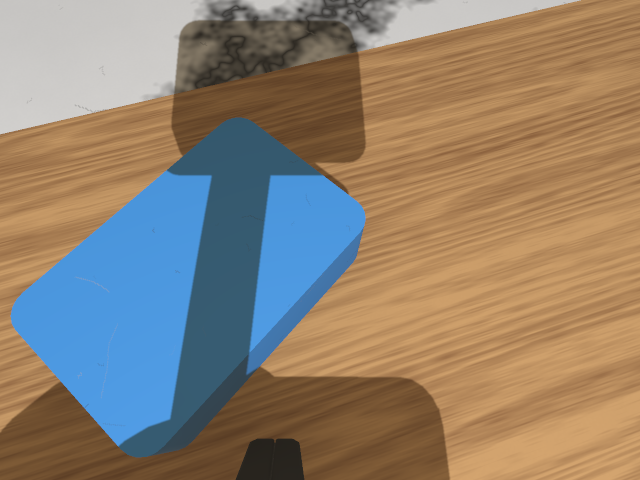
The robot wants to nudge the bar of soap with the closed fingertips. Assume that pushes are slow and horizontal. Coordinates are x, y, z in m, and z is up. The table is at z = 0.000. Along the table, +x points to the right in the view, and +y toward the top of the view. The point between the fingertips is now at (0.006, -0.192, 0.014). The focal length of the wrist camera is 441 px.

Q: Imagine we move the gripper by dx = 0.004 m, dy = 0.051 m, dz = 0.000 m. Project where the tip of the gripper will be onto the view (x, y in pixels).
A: (295, 255)

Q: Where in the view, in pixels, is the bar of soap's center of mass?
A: (207, 275)

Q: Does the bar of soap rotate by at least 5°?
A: Yes

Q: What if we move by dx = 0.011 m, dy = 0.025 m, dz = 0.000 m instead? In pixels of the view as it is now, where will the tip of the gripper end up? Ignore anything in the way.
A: (319, 342)

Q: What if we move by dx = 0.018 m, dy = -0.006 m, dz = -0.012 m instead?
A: (344, 466)
